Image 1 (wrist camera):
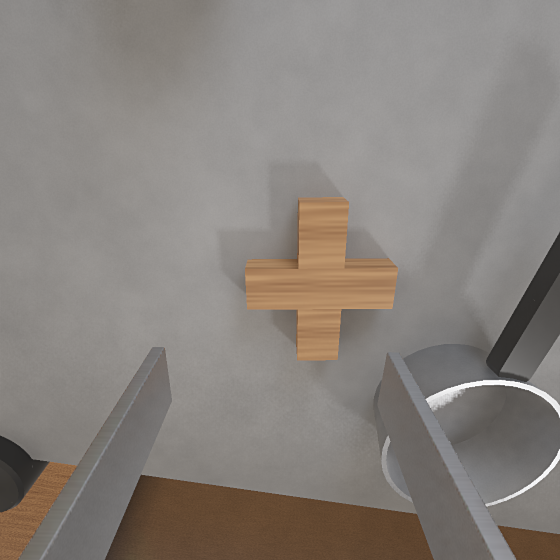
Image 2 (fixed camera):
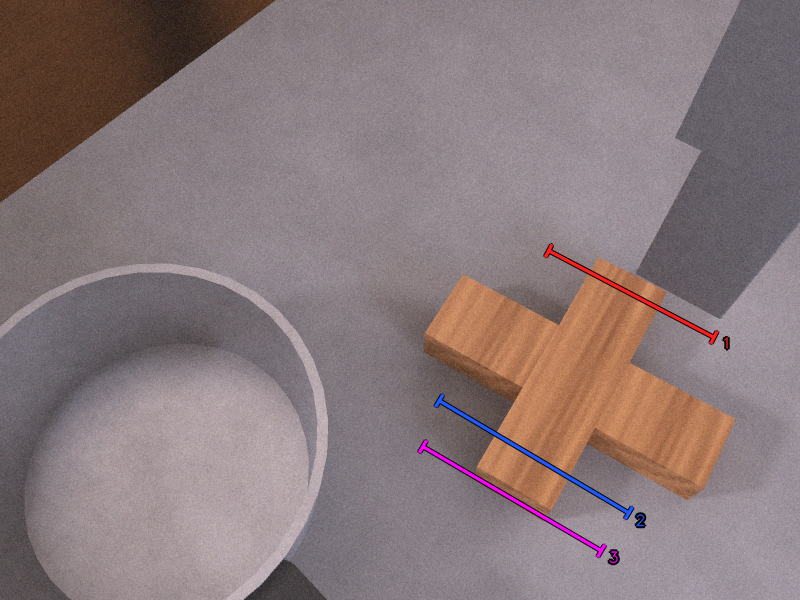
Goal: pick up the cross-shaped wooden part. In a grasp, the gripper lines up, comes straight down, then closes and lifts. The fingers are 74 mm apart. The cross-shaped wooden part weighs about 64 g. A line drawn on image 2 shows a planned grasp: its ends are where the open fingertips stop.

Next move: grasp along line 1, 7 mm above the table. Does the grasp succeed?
Yes.
